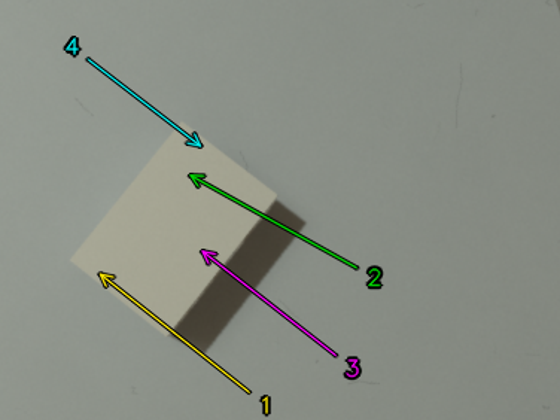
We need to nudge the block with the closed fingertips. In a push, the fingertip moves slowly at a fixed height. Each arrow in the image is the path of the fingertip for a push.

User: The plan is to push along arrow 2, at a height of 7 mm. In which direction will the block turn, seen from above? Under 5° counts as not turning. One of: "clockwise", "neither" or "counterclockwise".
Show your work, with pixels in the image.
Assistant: The push goes from (356, 267) to (190, 175).
In the image, it goes mostly left.
The center of mass is at (175, 232).
The push's line passes above the center of mass.
Pushing left, above the center of mass, turns it counterclockwise.
Answer: counterclockwise
